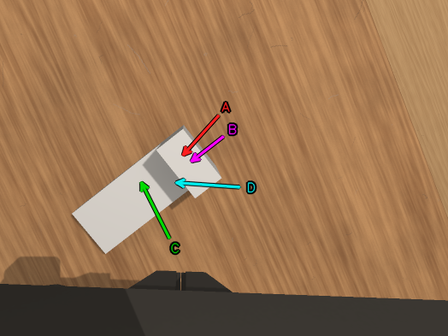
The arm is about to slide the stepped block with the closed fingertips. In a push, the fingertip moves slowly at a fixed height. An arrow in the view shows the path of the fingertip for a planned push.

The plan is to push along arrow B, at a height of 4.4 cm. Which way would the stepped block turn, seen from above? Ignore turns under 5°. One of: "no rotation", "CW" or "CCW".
no rotation
